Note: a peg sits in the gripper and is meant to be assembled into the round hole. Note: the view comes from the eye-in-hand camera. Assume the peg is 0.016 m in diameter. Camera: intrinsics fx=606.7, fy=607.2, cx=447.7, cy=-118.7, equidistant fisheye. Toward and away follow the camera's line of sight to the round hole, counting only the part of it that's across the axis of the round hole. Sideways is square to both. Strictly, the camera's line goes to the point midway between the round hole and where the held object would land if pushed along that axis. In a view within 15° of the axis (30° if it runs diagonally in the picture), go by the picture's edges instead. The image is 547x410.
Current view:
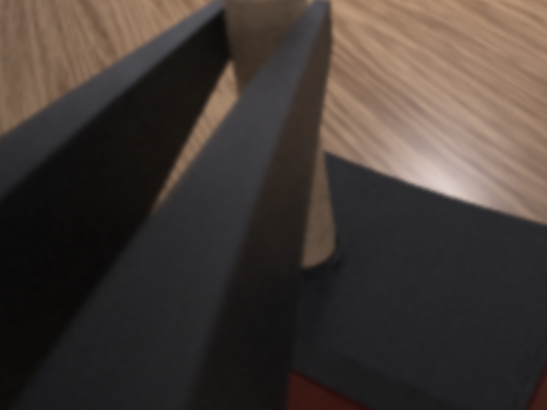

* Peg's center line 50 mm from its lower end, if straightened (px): [265, 82]
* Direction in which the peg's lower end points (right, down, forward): [0.00, 0.98, 0.20]

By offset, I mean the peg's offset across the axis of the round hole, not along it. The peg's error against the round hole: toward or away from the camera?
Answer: Toward

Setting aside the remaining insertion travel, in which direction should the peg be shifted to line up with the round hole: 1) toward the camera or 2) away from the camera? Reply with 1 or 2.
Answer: 2
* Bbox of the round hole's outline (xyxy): [268, 217, 337, 268]
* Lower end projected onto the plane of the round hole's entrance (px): [303, 253]
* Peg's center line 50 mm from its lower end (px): [273, 70]
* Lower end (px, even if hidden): [302, 248]

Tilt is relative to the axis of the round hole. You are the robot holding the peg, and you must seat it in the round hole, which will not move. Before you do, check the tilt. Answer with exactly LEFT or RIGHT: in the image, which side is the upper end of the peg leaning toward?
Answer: RIGHT

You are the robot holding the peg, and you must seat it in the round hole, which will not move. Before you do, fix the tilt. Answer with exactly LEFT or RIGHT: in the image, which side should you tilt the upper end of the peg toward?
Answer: LEFT

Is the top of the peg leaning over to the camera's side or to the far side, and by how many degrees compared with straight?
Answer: To the far side, 5 degrees.

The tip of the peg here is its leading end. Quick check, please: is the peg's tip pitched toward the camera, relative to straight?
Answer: Yes
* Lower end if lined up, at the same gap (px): [301, 237]
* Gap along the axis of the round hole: 2.0 mm
